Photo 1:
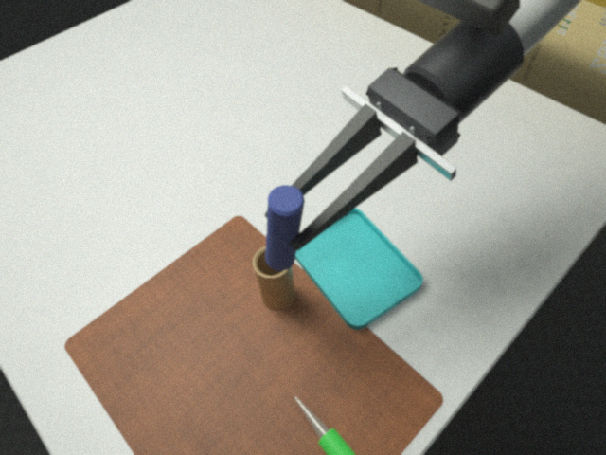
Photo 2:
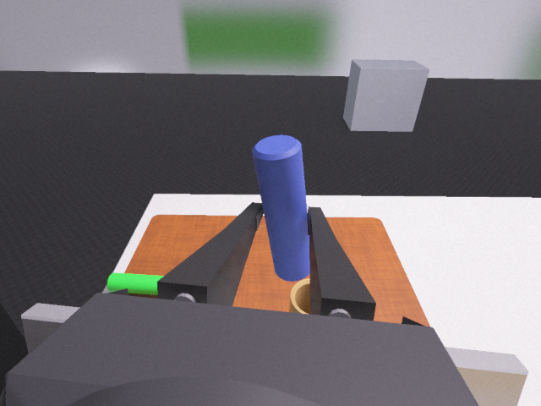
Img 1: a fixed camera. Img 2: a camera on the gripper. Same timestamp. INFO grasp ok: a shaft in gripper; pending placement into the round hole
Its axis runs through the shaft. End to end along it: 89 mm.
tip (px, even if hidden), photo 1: (280, 258)
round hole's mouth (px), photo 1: (271, 261)
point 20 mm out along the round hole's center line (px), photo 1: (269, 248)
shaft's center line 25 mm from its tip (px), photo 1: (281, 244)
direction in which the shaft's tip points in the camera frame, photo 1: [-0.09, 0.50, 0.86]
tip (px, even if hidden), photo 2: (293, 268)
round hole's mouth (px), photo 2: (315, 296)
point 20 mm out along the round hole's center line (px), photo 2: (317, 276)
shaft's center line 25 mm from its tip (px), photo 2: (289, 240)
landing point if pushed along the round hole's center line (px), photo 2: (291, 294)
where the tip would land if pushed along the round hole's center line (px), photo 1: (282, 273)
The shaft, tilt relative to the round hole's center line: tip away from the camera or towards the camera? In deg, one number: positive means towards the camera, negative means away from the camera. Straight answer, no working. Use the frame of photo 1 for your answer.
-7
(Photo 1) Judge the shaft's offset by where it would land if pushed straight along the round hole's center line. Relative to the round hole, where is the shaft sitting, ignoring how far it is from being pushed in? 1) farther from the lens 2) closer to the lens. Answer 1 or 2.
2
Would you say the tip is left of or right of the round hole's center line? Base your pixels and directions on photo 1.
right
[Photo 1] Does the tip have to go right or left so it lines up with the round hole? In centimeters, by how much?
0.73 cm left
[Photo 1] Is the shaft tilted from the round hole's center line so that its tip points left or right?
left
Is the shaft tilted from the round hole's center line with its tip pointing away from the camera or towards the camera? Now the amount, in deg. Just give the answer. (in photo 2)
3° away
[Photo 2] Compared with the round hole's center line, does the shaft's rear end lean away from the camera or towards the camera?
towards
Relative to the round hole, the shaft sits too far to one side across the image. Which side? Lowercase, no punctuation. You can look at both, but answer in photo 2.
left
